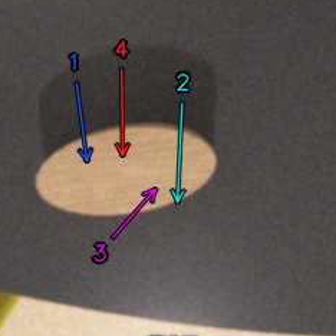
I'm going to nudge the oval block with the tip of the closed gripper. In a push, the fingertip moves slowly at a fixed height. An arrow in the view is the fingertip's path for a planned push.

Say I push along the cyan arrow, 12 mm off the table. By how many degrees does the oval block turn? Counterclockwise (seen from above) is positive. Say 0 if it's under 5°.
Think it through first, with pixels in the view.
The push goes from (182, 102) to (177, 201).
In the view, it goes mostly down.
The center of mass is at (124, 168).
The push's line passes right of the center of mass.
Pushing down, right of the center of mass, turns it clockwise.
Answer: -45
